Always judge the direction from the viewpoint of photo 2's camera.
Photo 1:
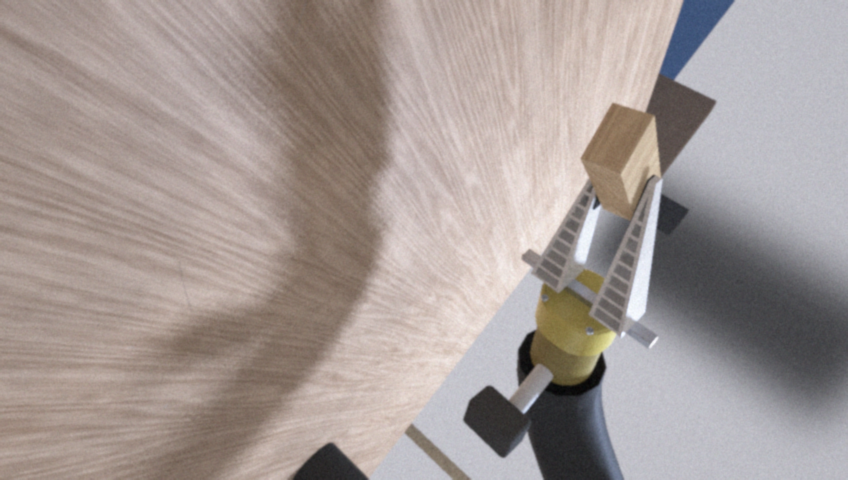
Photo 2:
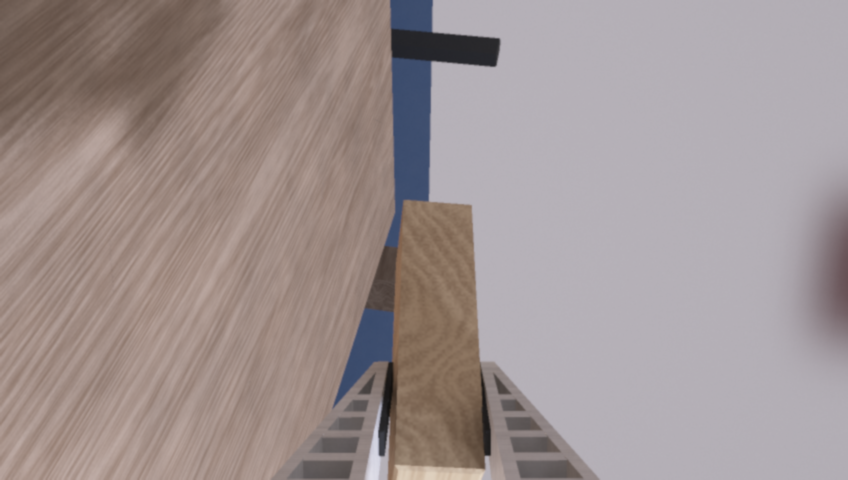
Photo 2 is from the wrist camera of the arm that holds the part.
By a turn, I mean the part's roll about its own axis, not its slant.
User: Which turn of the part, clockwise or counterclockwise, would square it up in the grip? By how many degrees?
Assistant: 7 deg counterclockwise
